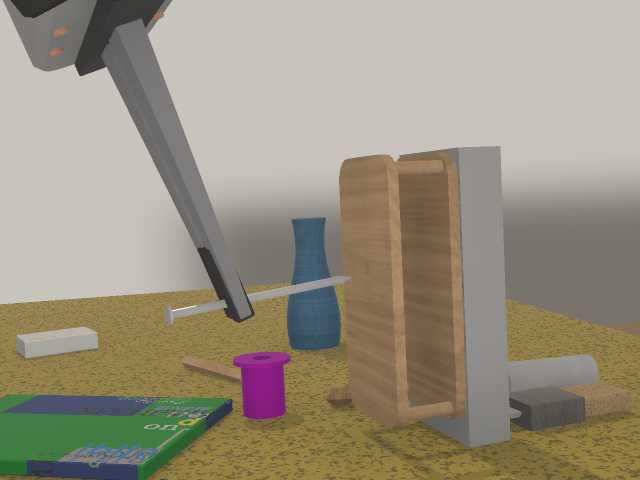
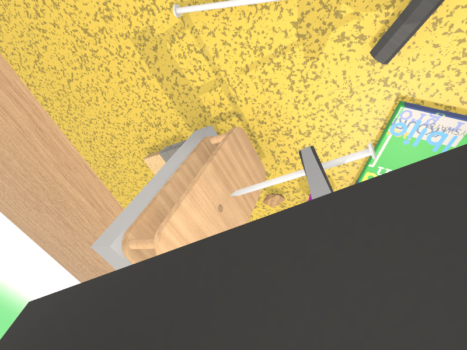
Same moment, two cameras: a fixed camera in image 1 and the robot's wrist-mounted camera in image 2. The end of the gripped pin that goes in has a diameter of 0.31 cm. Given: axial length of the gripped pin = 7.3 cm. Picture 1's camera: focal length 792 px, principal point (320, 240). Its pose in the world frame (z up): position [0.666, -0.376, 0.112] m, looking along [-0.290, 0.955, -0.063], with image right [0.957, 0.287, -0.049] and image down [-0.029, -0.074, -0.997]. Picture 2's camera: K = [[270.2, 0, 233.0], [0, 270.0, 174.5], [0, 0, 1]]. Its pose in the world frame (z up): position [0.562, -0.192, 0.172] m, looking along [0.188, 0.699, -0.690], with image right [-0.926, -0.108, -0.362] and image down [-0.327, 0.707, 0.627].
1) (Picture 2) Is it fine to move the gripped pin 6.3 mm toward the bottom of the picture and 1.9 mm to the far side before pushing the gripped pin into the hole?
Not yet. Swing the gripped pin's tail end 7° toward the bottom of the picture, pivoting on its tip. Then make that move, and push it straight in.
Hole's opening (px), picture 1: (367, 267)
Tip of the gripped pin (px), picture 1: (351, 277)
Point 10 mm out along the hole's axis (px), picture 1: (343, 269)
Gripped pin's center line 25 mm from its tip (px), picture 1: (292, 289)
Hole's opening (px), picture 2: (220, 208)
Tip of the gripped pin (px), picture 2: (230, 195)
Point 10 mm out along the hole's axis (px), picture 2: (234, 206)
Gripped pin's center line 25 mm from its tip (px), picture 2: (269, 183)
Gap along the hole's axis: 9.4 mm
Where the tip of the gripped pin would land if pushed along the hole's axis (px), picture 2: (217, 197)
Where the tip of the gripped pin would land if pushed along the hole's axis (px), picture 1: (373, 275)
